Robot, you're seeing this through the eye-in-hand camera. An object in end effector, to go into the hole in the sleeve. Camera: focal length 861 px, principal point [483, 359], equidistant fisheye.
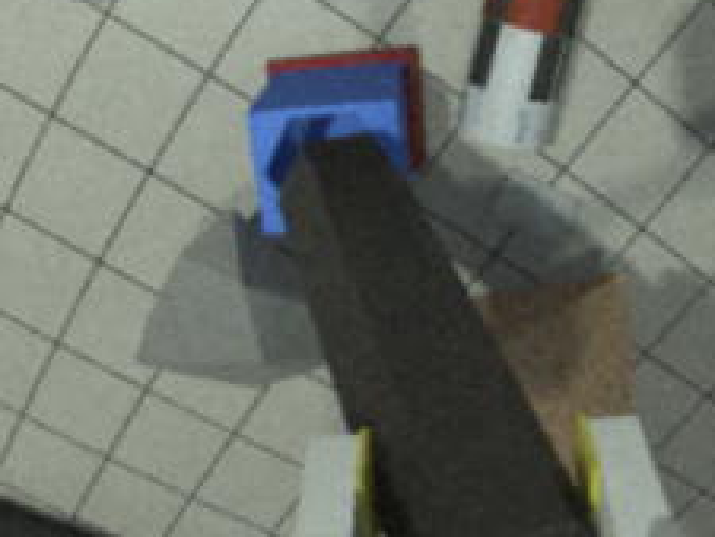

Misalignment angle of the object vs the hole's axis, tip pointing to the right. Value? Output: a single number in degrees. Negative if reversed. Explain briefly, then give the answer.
Tip at [339, 184]
50 mm back along its center line: [382, 284]
If it were straight, that would be at [321, 260]
The difference has a component of 65.9 px to the right
At about 4.17 px/mm, that's 65.9 / 4.17 = 15.8 mm
Its back end leans asin(15.8 / 50) = 18° that way, so its tip points to the left
So: -18
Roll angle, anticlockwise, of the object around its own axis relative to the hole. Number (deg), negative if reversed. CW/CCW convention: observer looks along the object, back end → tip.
0
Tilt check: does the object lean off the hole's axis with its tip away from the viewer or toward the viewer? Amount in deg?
toward, 4°
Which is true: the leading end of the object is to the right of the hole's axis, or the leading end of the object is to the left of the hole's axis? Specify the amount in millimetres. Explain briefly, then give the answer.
Tip at [339, 184], hole at [327, 169]
Gap along the axis ≈ 12.5 mm
Pushed straight in, it lands at [343, 169]
Its miss has a component of 15.5 px to the right
Scale that way ≈ 3.31 px/mm
Offset = 15.5 / 3.31 = 4.7 mm
So: right, 4.7 mm
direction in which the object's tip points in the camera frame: [-0.34, -0.64, 0.69]
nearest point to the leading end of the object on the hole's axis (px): [323, 183]
